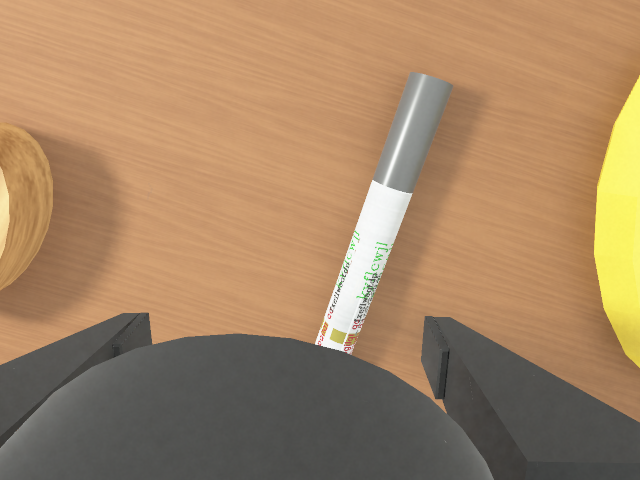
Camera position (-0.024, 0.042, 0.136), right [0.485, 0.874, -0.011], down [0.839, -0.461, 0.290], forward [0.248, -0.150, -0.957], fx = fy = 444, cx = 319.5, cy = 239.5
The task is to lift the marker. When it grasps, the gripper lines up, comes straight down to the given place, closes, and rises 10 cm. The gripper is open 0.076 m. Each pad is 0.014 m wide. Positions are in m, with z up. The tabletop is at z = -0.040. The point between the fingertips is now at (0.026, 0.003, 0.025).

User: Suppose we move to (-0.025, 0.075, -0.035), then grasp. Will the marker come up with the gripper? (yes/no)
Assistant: no

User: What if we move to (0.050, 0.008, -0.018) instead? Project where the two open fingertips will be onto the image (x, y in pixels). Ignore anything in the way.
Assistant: (240, 324) and (438, 326)
